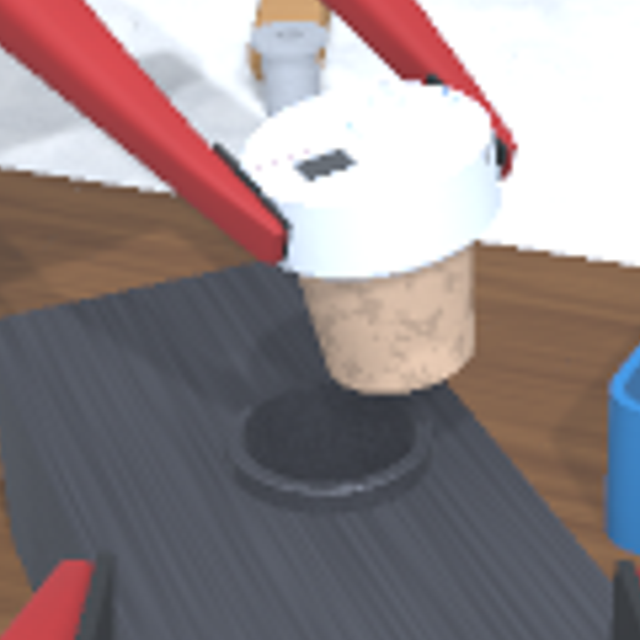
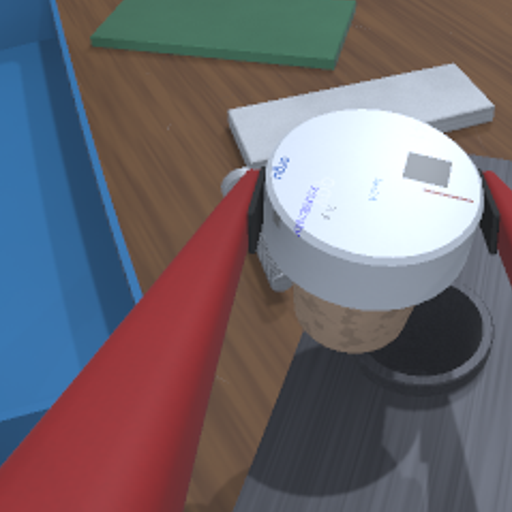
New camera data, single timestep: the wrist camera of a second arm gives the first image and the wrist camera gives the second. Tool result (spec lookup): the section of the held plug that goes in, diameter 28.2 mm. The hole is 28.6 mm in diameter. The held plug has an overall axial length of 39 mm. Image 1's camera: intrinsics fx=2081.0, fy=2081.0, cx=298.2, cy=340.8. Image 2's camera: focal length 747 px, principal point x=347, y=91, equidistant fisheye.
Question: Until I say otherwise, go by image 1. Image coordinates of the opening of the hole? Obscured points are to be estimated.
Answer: x=329, y=431
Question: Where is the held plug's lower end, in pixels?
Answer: x=400, y=351
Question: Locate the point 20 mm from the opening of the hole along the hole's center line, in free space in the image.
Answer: x=324, y=325
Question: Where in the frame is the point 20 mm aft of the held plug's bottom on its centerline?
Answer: x=382, y=245
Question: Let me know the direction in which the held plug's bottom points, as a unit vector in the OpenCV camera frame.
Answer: [0.17, 0.84, 0.51]
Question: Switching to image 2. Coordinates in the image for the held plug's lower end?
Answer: x=351, y=305
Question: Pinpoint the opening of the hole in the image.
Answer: x=420, y=324
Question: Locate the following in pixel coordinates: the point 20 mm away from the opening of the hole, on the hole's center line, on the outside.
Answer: x=427, y=265
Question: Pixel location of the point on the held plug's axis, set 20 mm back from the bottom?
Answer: x=363, y=246
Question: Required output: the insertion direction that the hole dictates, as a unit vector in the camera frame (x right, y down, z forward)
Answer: [-0.01, 0.83, 0.56]
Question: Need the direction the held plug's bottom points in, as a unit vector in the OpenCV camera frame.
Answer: [-0.11, 0.79, 0.61]
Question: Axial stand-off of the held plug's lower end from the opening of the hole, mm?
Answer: 8.6 mm
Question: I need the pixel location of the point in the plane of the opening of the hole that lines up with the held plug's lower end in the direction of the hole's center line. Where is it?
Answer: x=350, y=329
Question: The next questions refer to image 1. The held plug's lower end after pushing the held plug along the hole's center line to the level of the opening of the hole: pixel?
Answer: x=401, y=395
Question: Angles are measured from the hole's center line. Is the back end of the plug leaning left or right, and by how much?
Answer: Left, 7°
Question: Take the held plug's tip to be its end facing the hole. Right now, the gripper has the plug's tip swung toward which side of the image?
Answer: Right
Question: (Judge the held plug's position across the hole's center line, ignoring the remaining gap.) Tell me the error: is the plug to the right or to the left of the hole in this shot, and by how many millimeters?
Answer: To the right, 12.0 millimeters
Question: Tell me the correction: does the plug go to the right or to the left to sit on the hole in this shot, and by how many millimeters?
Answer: To the left, 12.0 millimeters
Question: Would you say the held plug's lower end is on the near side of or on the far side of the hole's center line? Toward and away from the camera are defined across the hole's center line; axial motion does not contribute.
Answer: far side
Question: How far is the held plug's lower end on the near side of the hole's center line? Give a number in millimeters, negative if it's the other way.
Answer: -10.1
